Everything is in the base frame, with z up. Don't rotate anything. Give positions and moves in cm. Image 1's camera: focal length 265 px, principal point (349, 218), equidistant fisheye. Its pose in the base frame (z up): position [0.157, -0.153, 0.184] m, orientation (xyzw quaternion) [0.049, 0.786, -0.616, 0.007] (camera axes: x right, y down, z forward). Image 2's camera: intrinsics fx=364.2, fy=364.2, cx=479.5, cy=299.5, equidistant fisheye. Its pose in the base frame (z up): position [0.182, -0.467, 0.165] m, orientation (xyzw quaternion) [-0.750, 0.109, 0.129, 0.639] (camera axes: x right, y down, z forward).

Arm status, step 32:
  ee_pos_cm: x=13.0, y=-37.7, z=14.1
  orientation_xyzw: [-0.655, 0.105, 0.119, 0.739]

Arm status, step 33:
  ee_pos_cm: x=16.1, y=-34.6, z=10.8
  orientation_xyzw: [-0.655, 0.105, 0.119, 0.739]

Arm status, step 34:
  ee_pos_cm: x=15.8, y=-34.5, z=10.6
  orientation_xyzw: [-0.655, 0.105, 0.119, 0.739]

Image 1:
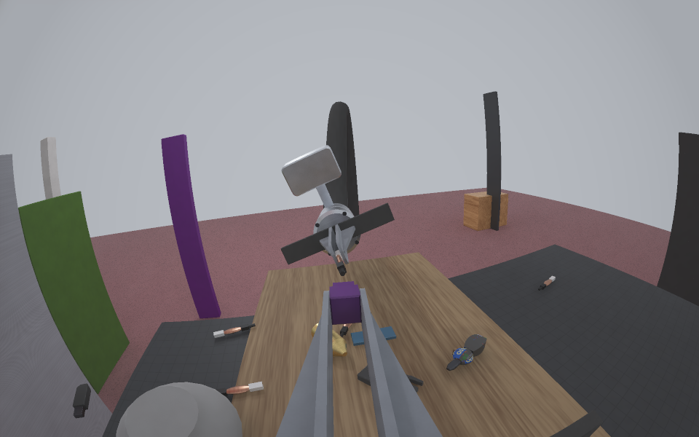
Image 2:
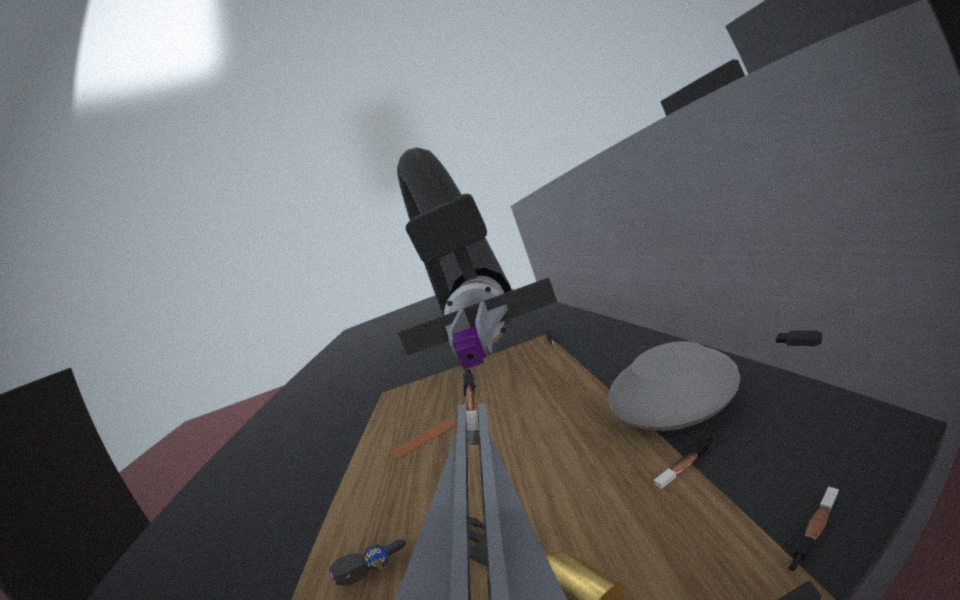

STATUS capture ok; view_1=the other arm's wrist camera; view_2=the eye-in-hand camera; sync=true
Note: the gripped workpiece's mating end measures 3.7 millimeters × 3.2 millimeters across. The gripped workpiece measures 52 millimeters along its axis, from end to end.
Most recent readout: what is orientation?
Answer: [-0.655, 0.105, 0.119, 0.739]

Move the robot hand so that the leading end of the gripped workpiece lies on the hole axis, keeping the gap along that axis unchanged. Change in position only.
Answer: x=0.0, y=0.0, z=-0.3

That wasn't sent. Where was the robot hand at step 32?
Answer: x=13.0, y=-37.7, z=14.1

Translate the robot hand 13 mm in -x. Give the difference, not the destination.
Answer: x=-1.3, y=0.0, z=0.0
